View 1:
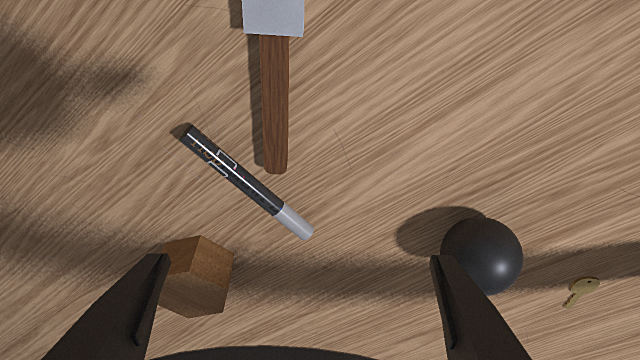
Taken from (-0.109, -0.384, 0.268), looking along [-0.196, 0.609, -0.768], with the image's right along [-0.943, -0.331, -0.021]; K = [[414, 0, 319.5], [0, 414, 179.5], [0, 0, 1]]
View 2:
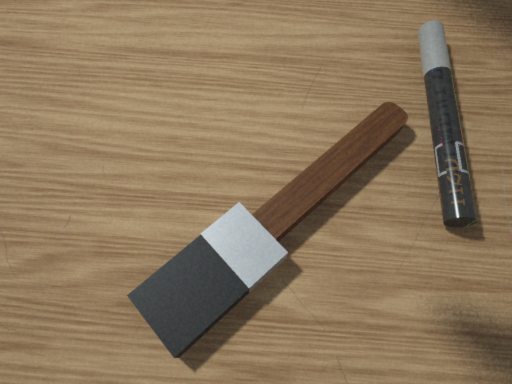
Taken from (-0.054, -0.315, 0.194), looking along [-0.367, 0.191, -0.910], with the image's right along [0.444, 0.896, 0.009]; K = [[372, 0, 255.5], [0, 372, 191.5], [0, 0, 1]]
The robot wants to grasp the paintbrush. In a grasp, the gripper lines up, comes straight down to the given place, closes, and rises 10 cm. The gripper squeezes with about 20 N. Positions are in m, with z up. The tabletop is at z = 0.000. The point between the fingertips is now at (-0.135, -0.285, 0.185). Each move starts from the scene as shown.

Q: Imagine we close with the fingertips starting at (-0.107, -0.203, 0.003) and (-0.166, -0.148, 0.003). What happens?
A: It slips out as the fingers close.

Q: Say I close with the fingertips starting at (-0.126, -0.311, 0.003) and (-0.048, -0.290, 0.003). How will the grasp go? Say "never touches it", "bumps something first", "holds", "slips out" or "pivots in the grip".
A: holds

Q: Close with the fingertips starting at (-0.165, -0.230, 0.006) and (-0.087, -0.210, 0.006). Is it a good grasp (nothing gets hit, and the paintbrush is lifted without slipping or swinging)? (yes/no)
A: yes

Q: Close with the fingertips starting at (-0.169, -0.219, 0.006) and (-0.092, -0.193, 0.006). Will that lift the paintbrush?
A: Yes

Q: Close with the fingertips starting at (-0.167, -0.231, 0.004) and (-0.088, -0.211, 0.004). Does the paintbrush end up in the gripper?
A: Yes.
